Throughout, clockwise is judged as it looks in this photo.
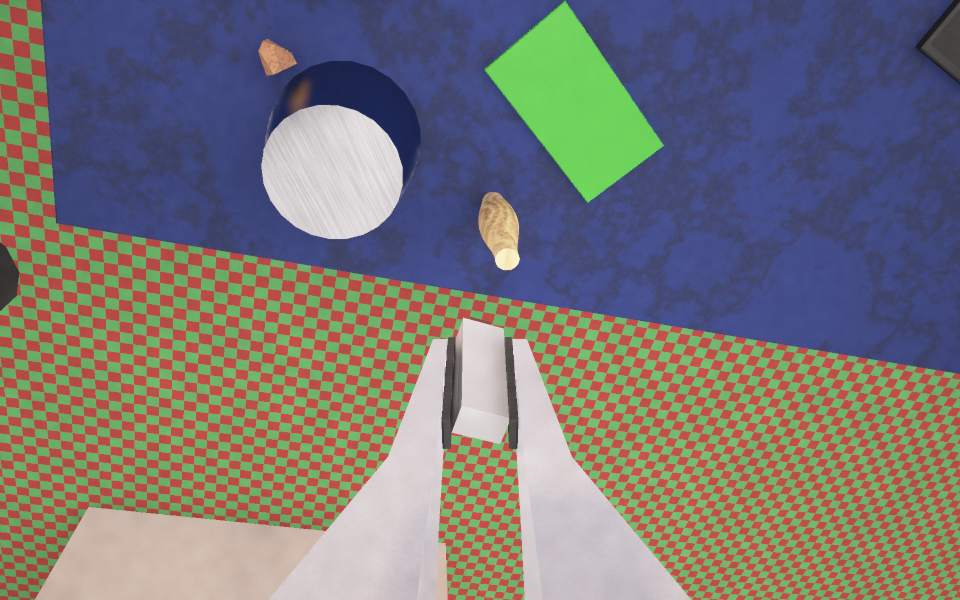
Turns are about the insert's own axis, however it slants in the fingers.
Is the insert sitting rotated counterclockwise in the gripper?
No

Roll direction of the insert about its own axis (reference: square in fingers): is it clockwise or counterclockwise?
Clockwise

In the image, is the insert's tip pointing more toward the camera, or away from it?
Away
